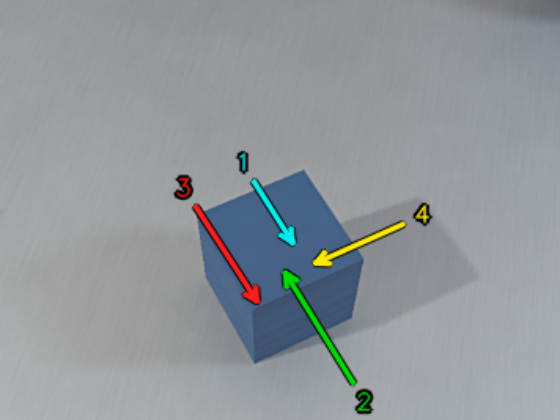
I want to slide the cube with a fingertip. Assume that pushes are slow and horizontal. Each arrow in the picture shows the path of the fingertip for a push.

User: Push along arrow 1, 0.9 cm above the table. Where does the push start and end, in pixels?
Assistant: From (254, 181) to (292, 242)

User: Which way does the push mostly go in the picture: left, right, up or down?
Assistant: down

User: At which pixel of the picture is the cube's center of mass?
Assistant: (278, 269)

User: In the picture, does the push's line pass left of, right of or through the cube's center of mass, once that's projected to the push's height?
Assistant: Right of it

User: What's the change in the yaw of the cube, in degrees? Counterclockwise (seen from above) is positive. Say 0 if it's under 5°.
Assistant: -21
